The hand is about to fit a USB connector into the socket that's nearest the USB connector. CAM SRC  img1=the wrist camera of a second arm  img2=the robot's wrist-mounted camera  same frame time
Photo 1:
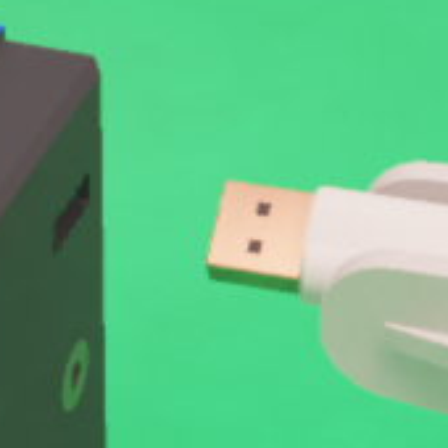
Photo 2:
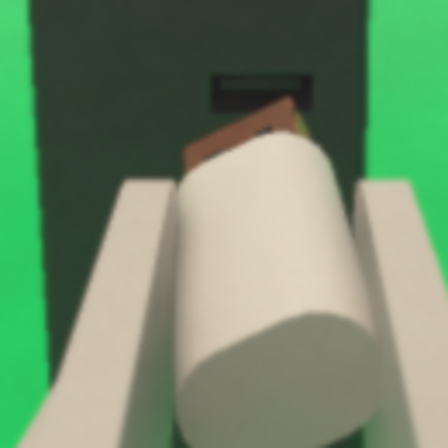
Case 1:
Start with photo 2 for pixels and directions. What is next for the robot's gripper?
Tilt the USB connector's rear end 4 deg to the left, pivoting on its tip. Roll it 26 deg clockwise, as seen from its rear end. Move the USB connector 1.6 mm to the right and 3.0 mm further from the camera. Then guide it straight in.
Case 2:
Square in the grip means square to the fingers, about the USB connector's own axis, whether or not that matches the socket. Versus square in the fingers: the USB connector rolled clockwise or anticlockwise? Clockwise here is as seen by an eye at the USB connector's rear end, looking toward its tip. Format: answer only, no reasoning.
Anticlockwise
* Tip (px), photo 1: x=216, y=229
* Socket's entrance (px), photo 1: x=72, y=212
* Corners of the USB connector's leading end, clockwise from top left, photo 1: x=225, y=179, x=228, y=197, x=207, y=281, x=204, y=263
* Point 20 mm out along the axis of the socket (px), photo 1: x=216, y=242
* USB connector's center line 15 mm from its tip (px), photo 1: x=332, y=248
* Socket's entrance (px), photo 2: x=261, y=93
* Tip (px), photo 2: x=245, y=140
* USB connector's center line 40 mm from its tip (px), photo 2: x=281, y=384
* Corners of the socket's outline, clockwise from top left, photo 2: x=208, y=73, x=313, y=73, x=313, y=112, x=209, y=112
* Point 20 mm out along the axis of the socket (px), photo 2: x=260, y=165
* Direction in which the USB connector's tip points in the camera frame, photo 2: [-0.06, -0.24, 0.97]
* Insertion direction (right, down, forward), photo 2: [0.02, -0.24, 0.97]
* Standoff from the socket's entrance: 20.4 mm
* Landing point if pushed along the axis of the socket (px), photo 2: x=248, y=69
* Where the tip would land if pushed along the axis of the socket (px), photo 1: x=67, y=199
